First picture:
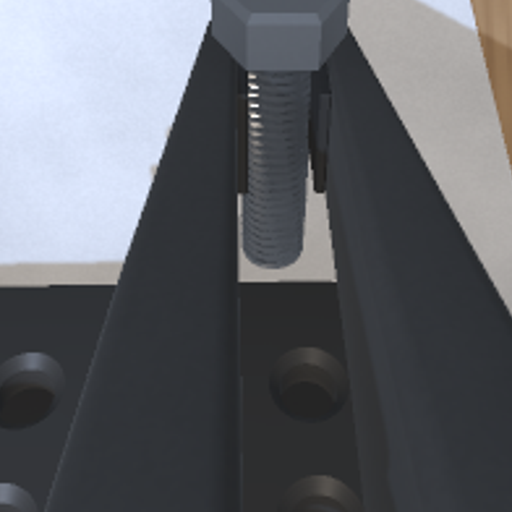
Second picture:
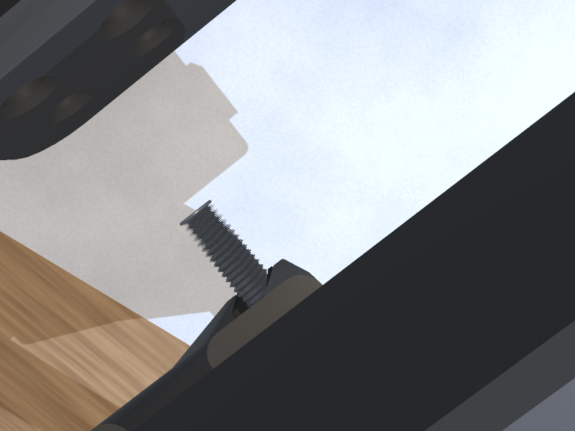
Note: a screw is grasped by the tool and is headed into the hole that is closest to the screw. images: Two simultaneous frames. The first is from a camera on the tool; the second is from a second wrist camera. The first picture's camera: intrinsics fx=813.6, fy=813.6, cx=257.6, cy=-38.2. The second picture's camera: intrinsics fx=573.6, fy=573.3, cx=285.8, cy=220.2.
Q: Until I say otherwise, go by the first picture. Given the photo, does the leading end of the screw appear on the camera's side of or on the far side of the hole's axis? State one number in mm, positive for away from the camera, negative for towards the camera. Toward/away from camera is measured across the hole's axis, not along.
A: -2.4

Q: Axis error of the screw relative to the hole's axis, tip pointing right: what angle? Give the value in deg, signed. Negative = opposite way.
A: 0.0

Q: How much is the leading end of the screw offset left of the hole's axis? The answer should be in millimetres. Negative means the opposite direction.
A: 7.4
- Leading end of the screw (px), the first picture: [272, 245]
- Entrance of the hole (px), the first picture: [308, 383]
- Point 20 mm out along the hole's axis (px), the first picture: [314, 311]
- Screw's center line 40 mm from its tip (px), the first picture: [279, 36]
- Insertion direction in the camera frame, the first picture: [-0.01, 0.87, 0.50]
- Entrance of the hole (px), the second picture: [70, 105]
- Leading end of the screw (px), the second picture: [194, 211]
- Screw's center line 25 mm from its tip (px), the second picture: [258, 289]
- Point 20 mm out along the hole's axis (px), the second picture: [124, 171]
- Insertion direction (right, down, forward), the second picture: [-0.61, -0.78, -0.11]
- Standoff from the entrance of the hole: 38.2 mm
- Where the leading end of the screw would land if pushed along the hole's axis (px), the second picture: [92, 85]
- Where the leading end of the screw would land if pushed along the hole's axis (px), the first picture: [267, 392]
